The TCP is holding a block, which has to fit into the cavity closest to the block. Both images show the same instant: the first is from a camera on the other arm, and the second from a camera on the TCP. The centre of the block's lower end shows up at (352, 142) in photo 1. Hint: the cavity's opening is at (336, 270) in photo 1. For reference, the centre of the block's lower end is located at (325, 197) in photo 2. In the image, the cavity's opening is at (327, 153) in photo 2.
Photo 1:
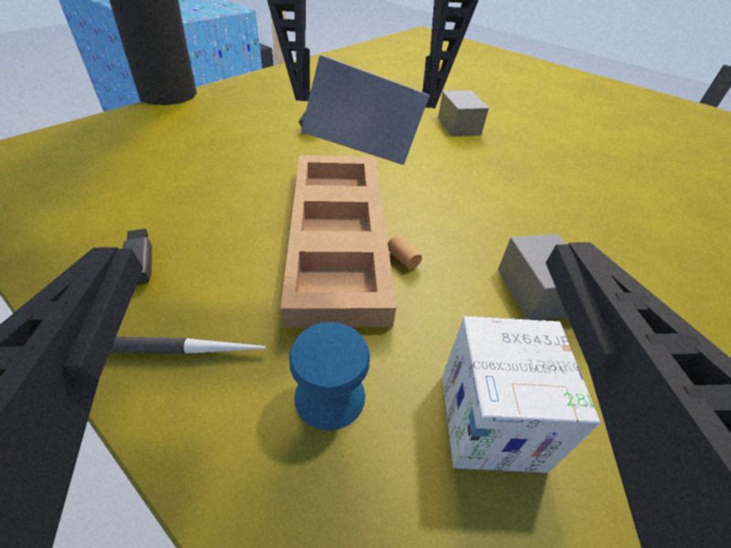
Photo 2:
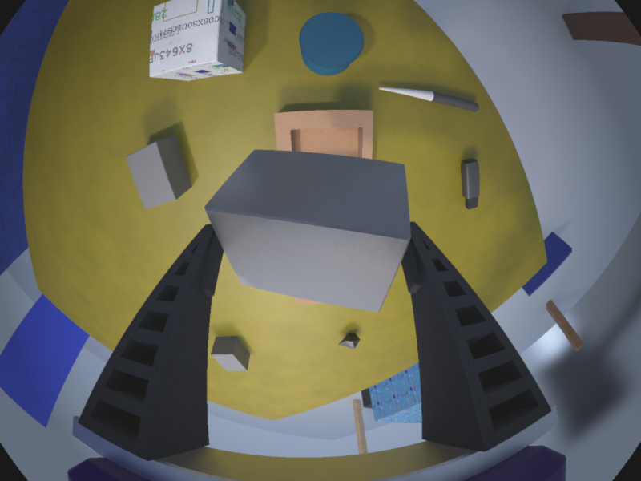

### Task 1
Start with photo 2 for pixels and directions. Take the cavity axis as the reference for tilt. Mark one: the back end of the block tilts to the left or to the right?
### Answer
left
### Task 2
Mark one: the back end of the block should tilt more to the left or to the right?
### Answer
right
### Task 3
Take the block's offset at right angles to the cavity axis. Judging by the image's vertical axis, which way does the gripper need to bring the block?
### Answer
Down
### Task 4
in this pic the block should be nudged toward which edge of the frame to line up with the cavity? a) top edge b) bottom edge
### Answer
b
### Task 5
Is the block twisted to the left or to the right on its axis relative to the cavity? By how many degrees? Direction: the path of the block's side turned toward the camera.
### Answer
Right, 3 degrees
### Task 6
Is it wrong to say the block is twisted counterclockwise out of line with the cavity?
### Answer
Yes
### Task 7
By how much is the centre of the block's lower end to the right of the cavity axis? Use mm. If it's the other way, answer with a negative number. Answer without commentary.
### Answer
-7.0
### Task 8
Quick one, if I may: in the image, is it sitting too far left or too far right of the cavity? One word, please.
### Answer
left
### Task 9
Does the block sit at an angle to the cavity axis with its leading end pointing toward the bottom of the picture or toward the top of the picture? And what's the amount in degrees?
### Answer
Up, 16 degrees
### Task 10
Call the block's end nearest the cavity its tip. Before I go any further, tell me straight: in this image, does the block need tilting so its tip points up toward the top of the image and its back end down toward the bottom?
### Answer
No
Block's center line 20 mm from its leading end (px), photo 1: (364, 100)
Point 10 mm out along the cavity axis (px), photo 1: (336, 259)
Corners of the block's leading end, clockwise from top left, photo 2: (256, 150), (402, 164), (384, 240), (271, 223)
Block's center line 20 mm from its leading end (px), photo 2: (312, 237)
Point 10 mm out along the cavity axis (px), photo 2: (328, 156)
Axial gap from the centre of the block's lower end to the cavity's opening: 91.1 mm
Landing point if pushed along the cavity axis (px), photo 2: (317, 151)
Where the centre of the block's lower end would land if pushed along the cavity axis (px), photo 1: (347, 272)
